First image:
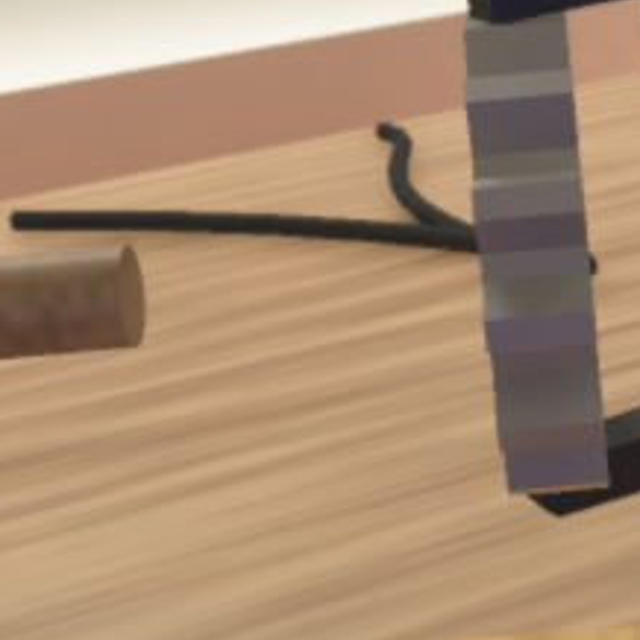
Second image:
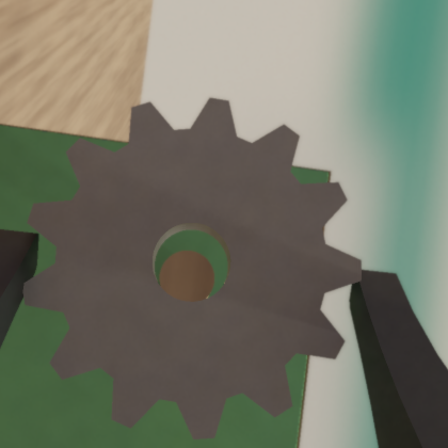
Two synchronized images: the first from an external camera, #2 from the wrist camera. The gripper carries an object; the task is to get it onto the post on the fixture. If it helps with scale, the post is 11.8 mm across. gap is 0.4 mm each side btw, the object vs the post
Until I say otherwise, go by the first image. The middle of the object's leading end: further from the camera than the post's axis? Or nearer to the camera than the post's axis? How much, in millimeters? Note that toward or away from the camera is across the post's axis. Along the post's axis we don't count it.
0.1 mm nearer
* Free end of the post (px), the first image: (132, 296)
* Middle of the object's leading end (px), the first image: (489, 256)
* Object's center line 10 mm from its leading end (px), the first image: (577, 248)
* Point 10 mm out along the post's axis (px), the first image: (219, 288)
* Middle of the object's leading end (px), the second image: (191, 266)
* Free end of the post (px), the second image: (187, 278)
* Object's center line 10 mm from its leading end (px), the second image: (191, 262)
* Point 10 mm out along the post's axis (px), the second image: (187, 275)
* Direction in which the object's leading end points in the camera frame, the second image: [0.00, 0.20, 0.98]
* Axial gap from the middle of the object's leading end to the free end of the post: 41.0 mm
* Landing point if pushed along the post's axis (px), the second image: (190, 279)
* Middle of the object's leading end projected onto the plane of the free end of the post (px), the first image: (131, 289)
